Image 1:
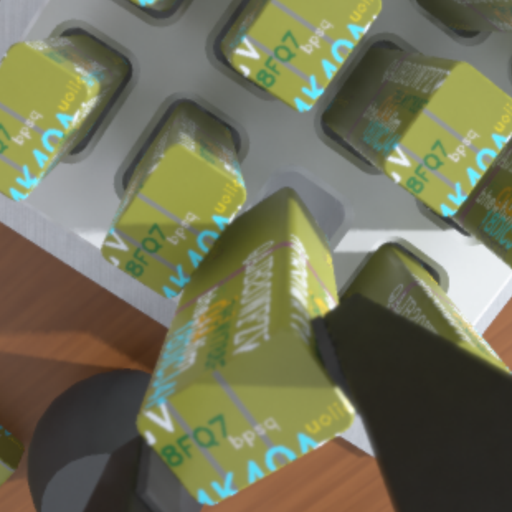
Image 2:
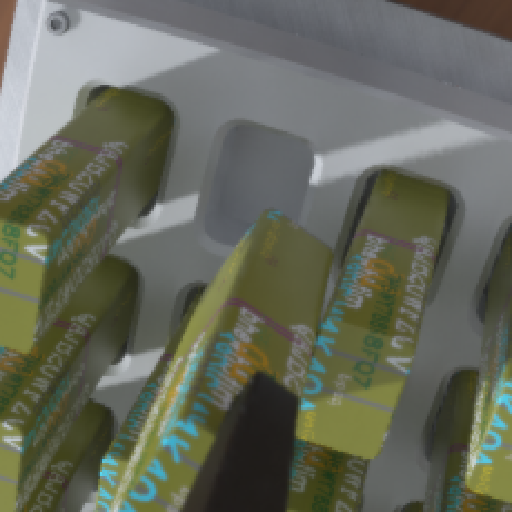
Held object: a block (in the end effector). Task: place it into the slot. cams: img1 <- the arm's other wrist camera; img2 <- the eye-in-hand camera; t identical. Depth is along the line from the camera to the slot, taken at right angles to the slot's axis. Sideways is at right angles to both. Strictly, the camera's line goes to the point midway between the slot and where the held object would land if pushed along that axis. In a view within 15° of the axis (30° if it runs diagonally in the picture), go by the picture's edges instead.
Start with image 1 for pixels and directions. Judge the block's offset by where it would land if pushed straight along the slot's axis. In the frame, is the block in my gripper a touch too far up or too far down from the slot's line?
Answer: up
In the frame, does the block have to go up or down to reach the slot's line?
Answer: It has to go down in the frame.
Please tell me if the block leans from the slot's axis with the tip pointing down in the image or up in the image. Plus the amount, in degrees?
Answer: Up, 1°
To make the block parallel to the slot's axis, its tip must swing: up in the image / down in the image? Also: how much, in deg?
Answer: Down, 1°
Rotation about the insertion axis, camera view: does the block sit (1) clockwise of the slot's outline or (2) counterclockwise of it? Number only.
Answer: 1
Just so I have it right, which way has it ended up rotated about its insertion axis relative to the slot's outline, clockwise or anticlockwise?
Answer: Clockwise
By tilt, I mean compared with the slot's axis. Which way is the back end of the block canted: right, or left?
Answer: It's canted left.
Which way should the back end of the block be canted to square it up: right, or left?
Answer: It should be canted right.
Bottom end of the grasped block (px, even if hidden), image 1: (263, 245)
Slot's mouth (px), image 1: (287, 234)
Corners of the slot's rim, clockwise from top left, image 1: (287, 165), (353, 211), (287, 301), (221, 257)
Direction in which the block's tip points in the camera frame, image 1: [0.10, -0.34, 0.94]
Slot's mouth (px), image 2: (255, 196)
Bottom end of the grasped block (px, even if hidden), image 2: (267, 275)
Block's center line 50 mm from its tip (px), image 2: (225, 397)
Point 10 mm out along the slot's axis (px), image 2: (245, 213)
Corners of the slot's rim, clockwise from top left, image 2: (226, 122), (318, 150), (284, 267), (197, 240)
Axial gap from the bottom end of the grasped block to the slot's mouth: 34 mm
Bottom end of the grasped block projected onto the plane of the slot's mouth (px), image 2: (300, 210)
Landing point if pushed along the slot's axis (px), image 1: (254, 211)
